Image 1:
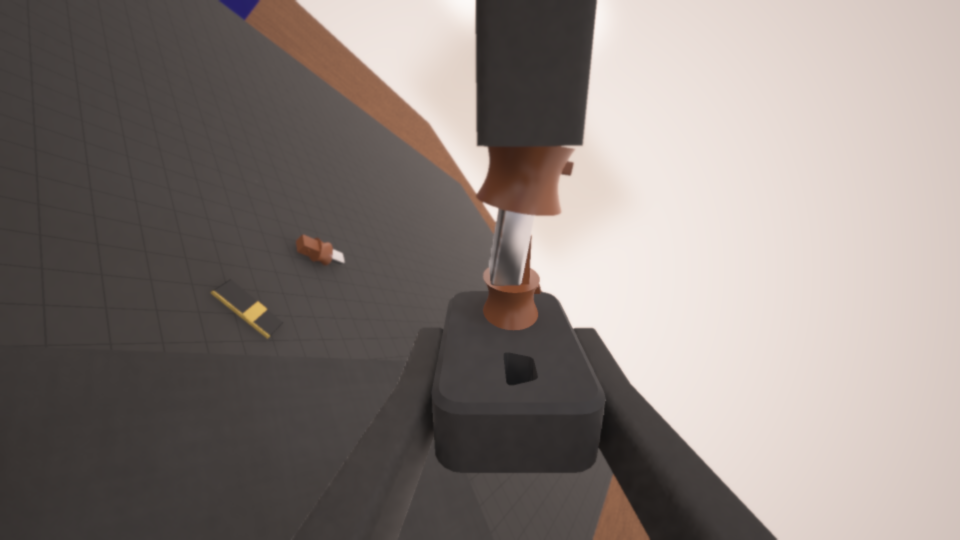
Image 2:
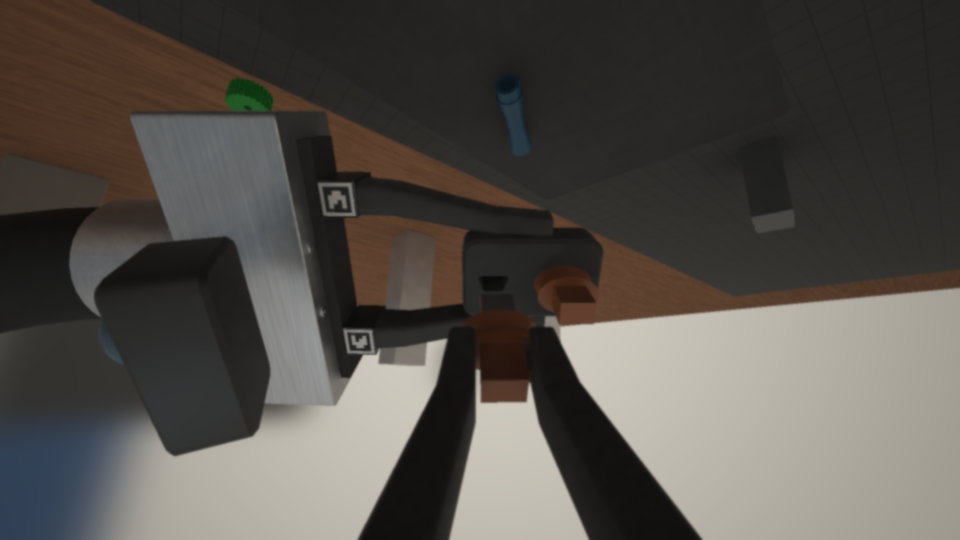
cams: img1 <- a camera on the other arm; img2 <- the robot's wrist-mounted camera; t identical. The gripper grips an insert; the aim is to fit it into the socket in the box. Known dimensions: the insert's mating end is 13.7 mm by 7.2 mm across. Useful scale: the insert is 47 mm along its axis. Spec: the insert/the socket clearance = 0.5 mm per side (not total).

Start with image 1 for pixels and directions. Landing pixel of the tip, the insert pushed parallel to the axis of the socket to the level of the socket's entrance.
(502, 368)
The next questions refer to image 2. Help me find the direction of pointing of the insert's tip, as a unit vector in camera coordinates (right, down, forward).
[-0.02, -0.54, 0.84]
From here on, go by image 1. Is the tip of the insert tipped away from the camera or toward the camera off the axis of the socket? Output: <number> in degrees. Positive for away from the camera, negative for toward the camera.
-1
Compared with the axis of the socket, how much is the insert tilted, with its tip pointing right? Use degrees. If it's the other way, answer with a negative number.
-8
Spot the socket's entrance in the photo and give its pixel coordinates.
(520, 367)
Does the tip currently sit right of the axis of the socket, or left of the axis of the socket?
left
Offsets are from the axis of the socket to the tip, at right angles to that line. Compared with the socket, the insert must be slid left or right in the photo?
Right
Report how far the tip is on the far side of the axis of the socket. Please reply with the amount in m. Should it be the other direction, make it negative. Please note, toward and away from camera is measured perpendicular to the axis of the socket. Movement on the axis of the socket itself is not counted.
-0.0006
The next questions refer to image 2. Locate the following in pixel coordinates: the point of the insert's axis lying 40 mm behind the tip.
(502, 375)
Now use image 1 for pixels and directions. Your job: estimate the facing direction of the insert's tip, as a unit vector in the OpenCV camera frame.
[-0.15, 0.93, 0.34]
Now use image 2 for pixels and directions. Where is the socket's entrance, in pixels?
(493, 283)
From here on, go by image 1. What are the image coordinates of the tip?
(504, 276)
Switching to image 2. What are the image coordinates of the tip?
(496, 300)
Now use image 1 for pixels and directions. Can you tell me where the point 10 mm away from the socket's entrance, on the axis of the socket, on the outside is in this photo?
(521, 334)
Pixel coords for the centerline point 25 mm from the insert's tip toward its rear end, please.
(524, 168)
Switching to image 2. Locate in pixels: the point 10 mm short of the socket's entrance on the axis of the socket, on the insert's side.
(494, 293)
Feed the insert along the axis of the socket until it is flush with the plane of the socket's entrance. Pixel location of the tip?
(493, 274)
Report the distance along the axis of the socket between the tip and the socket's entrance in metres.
0.0255 m
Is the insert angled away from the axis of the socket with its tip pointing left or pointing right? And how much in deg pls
right, 1 degree
